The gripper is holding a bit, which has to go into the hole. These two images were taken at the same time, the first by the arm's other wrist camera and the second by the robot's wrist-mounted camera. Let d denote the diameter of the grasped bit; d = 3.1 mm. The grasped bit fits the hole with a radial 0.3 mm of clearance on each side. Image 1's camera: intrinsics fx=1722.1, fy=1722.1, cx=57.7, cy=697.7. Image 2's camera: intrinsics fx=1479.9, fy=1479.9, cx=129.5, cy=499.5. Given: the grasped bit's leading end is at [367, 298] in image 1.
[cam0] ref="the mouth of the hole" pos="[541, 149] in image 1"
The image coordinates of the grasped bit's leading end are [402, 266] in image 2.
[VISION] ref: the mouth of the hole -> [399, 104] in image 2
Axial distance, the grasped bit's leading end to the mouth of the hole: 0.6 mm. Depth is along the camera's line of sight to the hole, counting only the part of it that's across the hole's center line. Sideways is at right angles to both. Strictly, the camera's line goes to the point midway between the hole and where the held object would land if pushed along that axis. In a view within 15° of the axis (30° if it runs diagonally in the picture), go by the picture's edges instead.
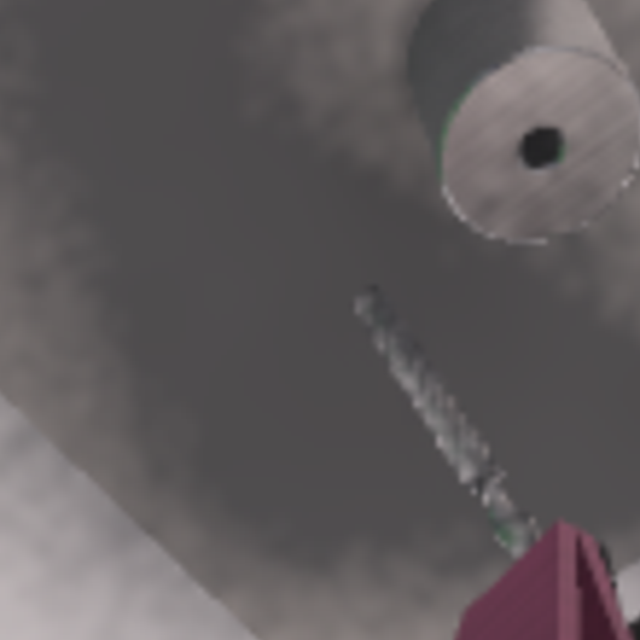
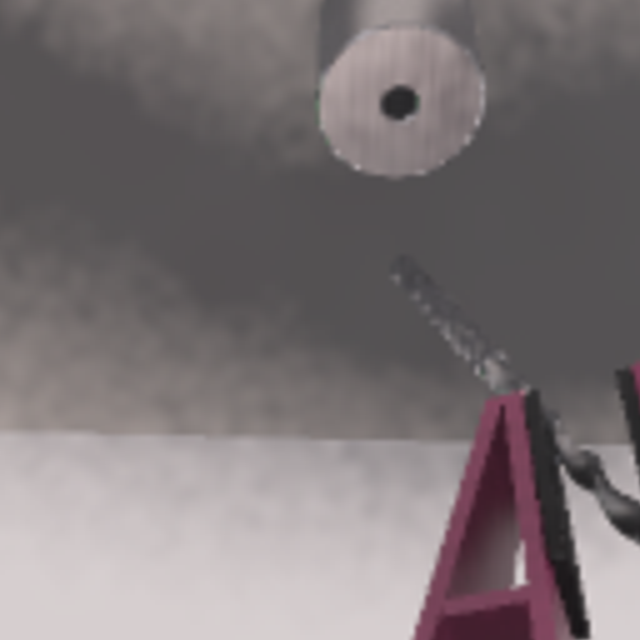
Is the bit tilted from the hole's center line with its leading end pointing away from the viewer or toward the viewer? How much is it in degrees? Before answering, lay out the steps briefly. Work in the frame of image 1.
If it were straight, the bit would be seen about 29° from end-on
It's seen about 45° from end-on
Its rear end leans 45 - 29 = 16° away from the viewer, so its leading end points toward the viewer
Answer: toward, 16°
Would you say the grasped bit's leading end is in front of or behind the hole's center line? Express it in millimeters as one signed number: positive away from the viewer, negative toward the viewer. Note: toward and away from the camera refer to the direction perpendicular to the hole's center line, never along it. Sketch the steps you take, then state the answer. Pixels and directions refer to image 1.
Image 1: leading end at [367, 298], hole at [541, 149]
Image 2: leading end at [402, 266], hole at [399, 104]
Let g be the gap along the axis, d the offset away from image 1's camera, and s the offset to the right in image 1
s ≈ -17.9 mm
In image 1 it looks 4.6 mm out along the axis: 0.44 g + 0.89 d + 0.11 s = 4.6
In image 2 it looks -0.8 mm across the axis (right is positive): 0.91 d + 0.41 s = -0.8
Solving: g = 0.4 mm, d = 7.2 mm
Answer: 7.2
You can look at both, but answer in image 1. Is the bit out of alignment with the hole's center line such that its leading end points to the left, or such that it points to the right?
left
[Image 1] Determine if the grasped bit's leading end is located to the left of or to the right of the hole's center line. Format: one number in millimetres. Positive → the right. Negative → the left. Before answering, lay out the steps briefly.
Leading end at [367, 298], hole at [541, 149]
Gap along the axis ≈ 0.6 mm
Pushed straight in, it lands at [366, 295]
Its miss has a component of 211.9 px to the left
Scale that way ≈ 11.83 px/mm
Offset = 211.9 / 11.83 = 17.9 mm
Answer: -17.9
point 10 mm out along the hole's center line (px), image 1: [564, 199]
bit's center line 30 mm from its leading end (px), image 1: [511, 521]
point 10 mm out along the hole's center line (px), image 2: [402, 148]
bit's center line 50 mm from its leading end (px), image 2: [614, 499]
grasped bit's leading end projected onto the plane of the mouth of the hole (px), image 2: [401, 264]
